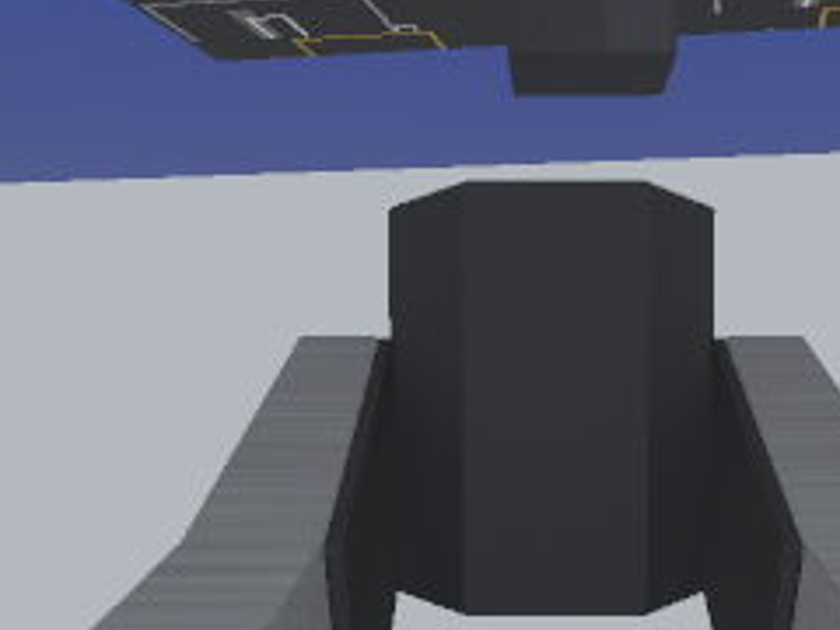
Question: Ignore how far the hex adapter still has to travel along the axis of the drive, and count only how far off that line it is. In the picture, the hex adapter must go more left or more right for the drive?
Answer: More right

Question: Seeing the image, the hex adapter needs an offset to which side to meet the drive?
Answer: The right

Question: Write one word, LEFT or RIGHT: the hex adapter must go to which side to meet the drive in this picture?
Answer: RIGHT
